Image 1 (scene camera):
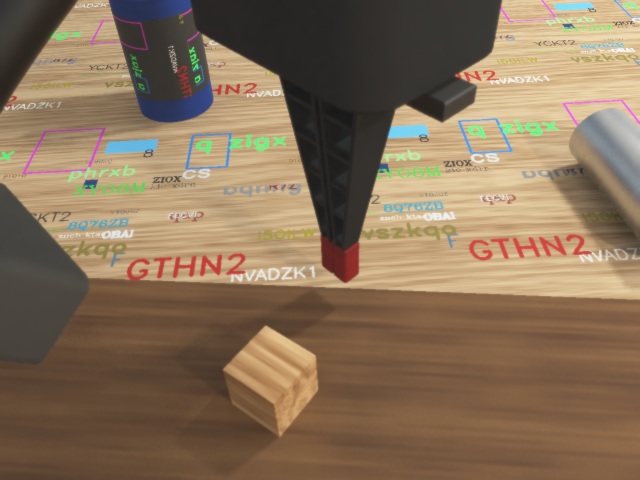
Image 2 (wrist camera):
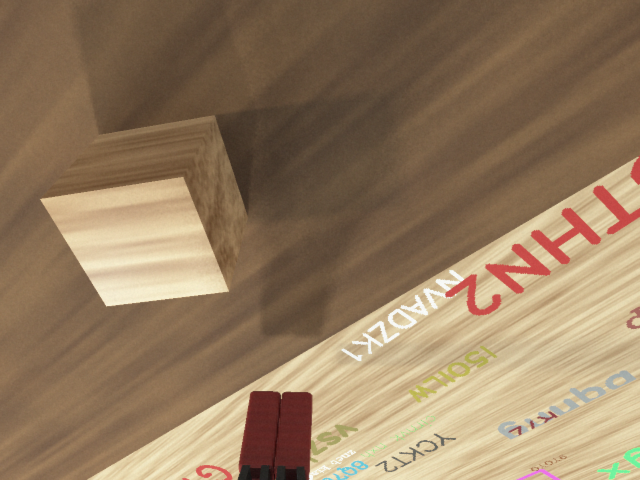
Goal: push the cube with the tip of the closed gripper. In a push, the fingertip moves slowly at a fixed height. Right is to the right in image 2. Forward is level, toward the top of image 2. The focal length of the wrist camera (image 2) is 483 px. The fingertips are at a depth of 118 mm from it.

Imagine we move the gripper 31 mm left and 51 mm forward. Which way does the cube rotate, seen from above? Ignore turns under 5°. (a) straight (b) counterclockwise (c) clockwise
c
